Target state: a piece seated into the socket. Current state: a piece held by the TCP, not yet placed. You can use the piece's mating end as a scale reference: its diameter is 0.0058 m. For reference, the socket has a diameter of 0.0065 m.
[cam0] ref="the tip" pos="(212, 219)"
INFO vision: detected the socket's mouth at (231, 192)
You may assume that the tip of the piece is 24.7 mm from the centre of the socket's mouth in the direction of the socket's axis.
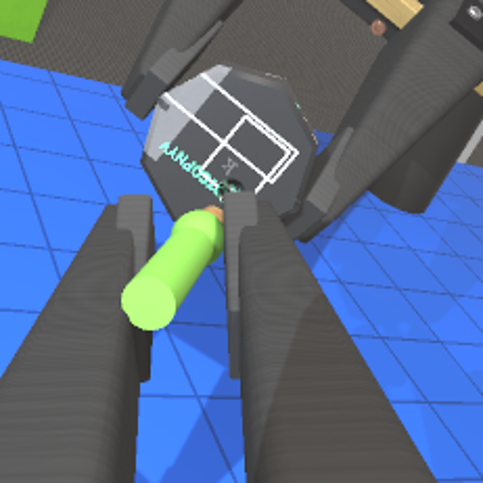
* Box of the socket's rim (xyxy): [217, 178, 245, 206]
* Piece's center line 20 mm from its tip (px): (190, 248)
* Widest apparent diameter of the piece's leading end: 29 px
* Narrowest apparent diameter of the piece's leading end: 27 px
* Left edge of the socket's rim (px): (217, 192)
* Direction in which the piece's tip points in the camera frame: [0.22, -0.16, 0.96]
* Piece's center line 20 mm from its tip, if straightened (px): (202, 248)
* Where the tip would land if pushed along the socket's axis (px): (222, 192)
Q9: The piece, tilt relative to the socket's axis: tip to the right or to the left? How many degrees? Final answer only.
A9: 6 degrees right
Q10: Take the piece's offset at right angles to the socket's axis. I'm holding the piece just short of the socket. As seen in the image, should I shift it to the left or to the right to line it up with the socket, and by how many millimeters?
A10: To the right, 2.1 mm
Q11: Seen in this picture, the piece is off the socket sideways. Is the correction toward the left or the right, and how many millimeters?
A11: Toward the right, 2.1 mm
